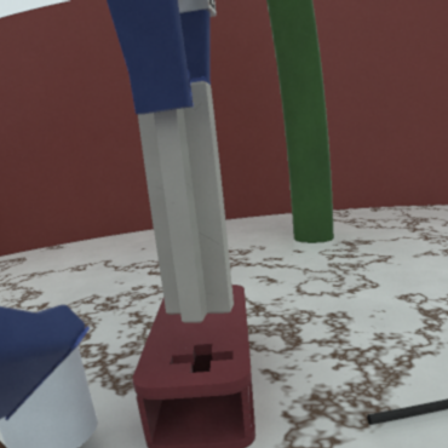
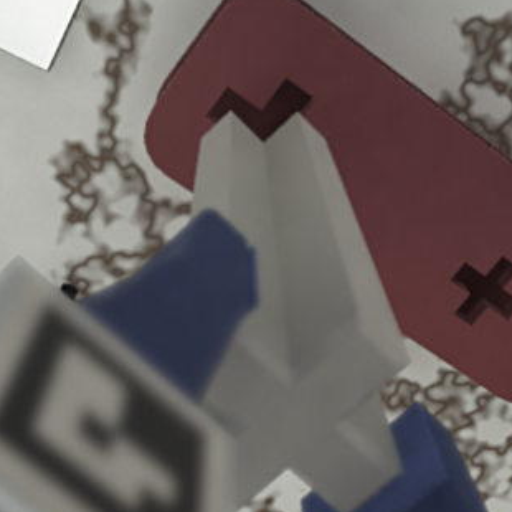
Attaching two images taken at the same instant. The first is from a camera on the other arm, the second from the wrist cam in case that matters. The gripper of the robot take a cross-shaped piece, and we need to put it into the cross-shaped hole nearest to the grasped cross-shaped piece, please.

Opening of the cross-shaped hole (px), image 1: (201, 357)
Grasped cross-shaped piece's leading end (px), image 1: (200, 311)
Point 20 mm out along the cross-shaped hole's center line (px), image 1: (196, 318)
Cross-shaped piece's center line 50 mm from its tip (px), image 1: (186, 200)
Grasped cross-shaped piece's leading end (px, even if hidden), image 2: (262, 169)
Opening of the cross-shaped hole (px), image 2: (265, 135)
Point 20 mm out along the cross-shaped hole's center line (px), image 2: (268, 158)
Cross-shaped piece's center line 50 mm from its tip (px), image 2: (272, 256)
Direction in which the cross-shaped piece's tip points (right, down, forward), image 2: [-0.09, -0.29, 0.95]
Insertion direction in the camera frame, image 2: [-0.09, -0.29, 0.95]
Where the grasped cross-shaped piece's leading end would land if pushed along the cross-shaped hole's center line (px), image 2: (260, 141)
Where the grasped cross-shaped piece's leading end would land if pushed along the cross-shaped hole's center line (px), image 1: (206, 357)
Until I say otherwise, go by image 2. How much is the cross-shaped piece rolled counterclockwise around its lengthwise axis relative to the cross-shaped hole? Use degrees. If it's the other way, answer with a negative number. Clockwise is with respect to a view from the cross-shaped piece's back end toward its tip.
-10
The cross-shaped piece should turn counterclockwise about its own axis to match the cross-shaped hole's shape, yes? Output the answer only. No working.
Yes
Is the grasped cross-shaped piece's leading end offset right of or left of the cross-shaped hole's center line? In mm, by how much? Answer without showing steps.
Left, 1.3 mm
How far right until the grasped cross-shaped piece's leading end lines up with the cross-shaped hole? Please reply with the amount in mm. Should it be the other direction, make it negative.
+1.3
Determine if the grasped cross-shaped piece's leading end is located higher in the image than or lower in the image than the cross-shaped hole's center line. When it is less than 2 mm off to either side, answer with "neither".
neither
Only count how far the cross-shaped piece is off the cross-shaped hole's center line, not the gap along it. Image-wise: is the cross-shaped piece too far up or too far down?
Too far down
